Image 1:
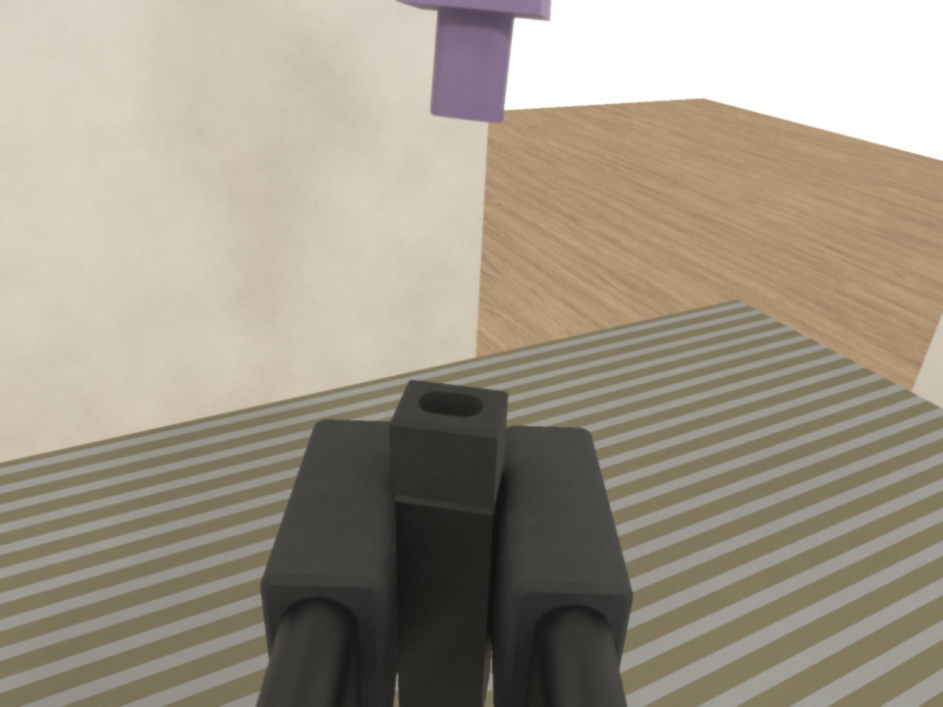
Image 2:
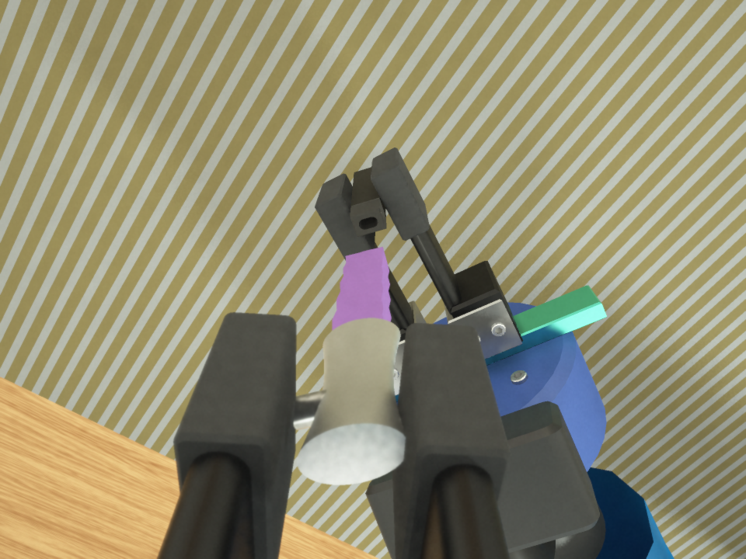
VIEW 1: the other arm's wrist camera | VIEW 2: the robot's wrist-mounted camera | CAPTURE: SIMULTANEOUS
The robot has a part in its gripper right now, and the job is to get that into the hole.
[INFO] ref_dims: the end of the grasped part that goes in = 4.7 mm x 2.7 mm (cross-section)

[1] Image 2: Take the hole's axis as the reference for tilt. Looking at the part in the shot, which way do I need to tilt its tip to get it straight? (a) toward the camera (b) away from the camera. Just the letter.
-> a
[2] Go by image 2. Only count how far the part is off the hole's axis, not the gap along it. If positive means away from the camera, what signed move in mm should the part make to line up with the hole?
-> +1.1 mm
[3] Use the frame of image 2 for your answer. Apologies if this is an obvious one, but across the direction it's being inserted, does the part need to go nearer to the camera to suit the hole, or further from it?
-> further
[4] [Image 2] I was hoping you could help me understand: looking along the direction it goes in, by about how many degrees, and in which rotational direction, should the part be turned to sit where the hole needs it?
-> 2.4° counterclockwise
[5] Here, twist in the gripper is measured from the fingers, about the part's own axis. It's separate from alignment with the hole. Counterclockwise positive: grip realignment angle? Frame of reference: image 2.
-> -18.8°
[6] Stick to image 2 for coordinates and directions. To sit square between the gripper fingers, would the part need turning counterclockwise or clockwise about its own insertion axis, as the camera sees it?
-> Clockwise
